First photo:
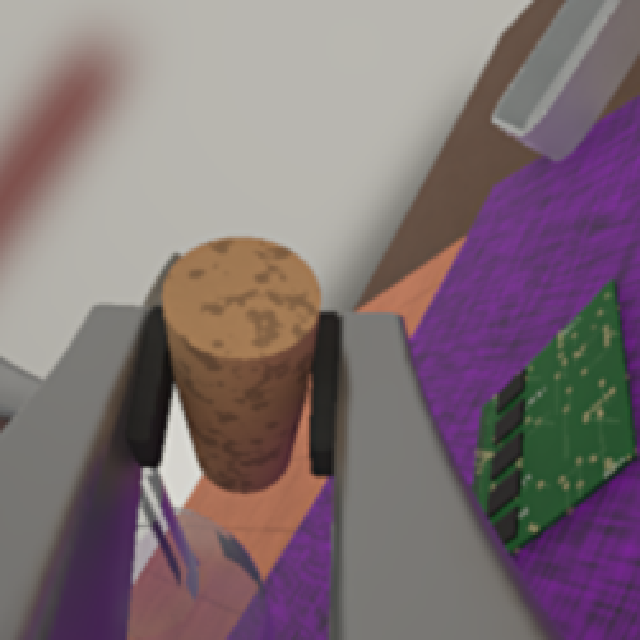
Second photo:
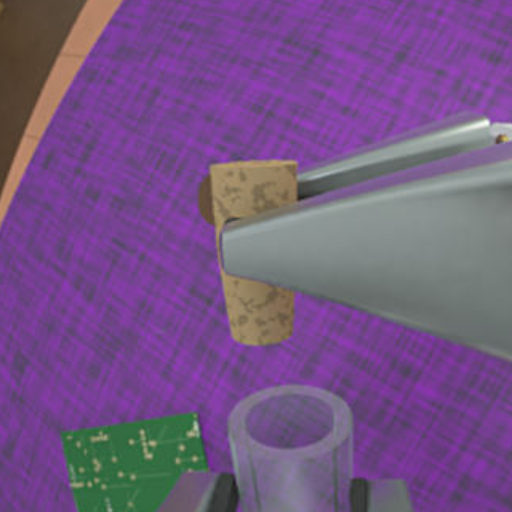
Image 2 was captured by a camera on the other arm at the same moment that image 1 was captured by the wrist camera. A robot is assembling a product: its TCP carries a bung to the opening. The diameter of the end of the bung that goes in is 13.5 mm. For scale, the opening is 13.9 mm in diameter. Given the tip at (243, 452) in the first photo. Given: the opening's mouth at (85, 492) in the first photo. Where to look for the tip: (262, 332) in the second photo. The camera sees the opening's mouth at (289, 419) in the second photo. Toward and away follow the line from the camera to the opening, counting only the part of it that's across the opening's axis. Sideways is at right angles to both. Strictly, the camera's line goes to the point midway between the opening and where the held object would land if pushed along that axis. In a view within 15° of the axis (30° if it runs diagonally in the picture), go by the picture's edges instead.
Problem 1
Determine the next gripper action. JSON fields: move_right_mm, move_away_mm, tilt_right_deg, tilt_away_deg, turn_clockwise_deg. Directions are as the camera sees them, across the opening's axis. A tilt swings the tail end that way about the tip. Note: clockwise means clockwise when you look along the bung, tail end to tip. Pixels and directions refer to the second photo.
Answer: {"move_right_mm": 3.3, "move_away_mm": -19.6, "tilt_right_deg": 0, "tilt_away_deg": -5, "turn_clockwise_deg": 0}
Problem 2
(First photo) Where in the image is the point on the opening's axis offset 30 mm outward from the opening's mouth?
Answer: (11, 348)
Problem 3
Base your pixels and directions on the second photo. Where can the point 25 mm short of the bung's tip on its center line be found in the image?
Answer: (254, 191)
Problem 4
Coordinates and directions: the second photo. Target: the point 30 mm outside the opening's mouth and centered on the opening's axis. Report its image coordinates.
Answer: (277, 225)
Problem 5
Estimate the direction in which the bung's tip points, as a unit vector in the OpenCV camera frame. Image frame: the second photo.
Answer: [0.00, 0.94, 0.33]
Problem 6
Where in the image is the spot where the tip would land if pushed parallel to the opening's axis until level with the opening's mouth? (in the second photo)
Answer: (264, 356)
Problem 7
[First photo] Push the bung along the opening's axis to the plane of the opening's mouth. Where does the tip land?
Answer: (247, 470)
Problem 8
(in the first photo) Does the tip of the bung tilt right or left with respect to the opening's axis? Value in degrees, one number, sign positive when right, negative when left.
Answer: -5
